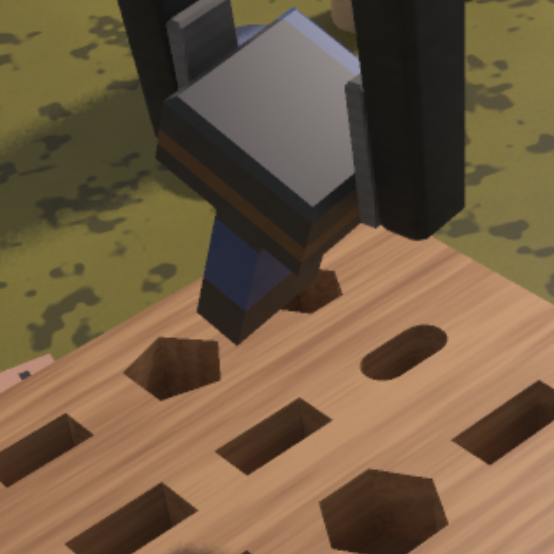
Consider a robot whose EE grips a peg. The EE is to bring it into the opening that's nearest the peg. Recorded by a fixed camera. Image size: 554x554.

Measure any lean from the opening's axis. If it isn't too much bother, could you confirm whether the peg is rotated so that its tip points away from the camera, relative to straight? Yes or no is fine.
Yes
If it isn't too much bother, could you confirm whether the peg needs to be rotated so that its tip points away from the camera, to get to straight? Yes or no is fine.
No
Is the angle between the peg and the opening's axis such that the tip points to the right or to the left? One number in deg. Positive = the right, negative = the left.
-13
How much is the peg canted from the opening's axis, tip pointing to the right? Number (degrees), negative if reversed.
-13
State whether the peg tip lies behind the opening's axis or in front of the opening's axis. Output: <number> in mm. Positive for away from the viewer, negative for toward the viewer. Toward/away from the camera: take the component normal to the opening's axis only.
-5.3
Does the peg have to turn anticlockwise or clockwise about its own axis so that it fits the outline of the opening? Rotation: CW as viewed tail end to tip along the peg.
Clockwise
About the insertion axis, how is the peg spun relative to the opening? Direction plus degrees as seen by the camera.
CCW 9°
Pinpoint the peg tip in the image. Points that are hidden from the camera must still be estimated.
(257, 295)
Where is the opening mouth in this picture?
(274, 435)
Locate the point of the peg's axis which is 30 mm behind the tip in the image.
(296, 136)
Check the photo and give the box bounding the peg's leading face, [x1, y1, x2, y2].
[196, 245, 316, 346]
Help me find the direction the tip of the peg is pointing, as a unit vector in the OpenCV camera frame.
[-0.20, 0.45, 0.87]
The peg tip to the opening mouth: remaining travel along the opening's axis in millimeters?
27.9 mm
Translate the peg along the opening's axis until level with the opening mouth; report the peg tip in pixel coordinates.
(283, 460)
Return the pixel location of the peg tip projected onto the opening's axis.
(247, 271)
